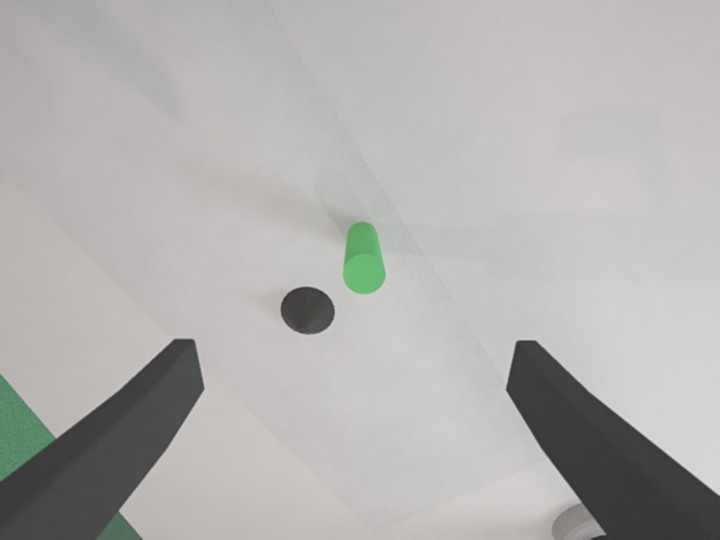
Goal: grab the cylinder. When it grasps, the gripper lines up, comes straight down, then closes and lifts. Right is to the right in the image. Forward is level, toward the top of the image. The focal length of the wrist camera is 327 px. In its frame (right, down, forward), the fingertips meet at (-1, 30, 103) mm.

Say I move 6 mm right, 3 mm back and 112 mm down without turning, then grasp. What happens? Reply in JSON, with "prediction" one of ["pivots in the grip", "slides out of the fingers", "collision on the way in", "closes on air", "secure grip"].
{"prediction": "secure grip"}

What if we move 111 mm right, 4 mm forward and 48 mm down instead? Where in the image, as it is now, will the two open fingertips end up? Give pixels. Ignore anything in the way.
(493, 289) and (708, 290)

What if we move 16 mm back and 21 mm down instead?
(232, 365) and (479, 366)

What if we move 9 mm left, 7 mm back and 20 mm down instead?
(202, 347) and (460, 348)

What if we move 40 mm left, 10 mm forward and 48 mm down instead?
(153, 277) and (376, 279)

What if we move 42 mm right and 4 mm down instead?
(333, 357) and (630, 358)

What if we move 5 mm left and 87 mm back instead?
(226, 539) and (464, 539)

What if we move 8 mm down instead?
(210, 351) and (500, 352)

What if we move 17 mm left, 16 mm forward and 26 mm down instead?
(177, 284) and (440, 285)
